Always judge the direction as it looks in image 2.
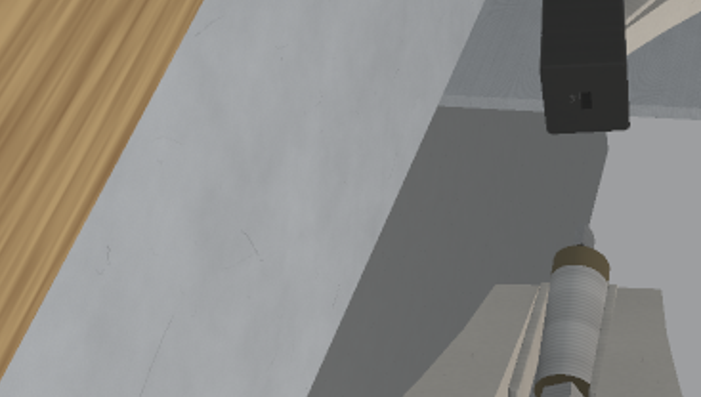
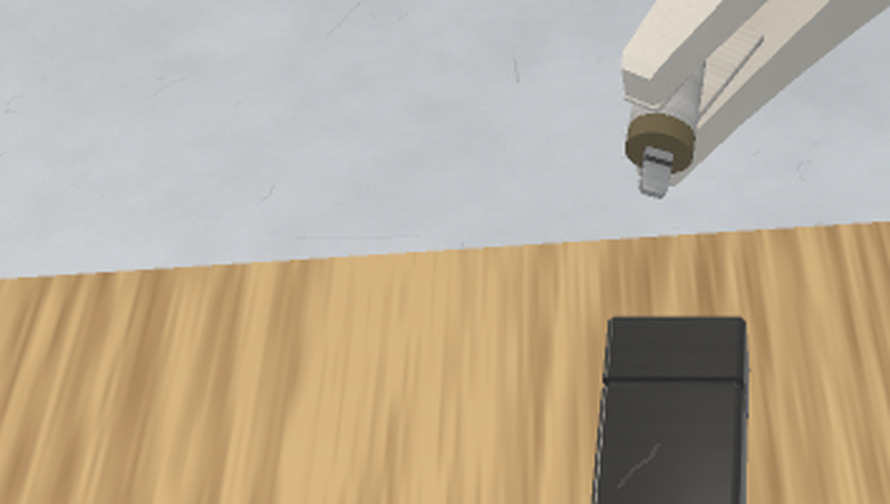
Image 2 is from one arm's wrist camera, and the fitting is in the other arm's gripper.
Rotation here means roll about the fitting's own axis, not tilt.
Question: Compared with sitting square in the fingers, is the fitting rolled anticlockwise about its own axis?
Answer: no
